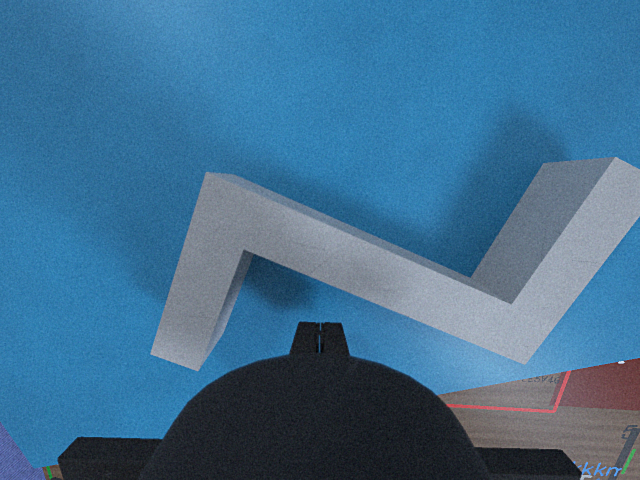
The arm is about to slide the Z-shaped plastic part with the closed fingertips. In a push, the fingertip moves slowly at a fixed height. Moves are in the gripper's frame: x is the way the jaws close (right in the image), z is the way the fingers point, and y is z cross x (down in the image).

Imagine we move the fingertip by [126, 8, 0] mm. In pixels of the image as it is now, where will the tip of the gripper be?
[575, 355]

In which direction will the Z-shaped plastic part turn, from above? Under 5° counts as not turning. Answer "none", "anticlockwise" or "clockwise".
none

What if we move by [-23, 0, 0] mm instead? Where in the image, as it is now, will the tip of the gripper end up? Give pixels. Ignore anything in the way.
[272, 334]

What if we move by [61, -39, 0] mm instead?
[457, 262]

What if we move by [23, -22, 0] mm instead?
[370, 294]

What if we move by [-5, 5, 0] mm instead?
[308, 343]
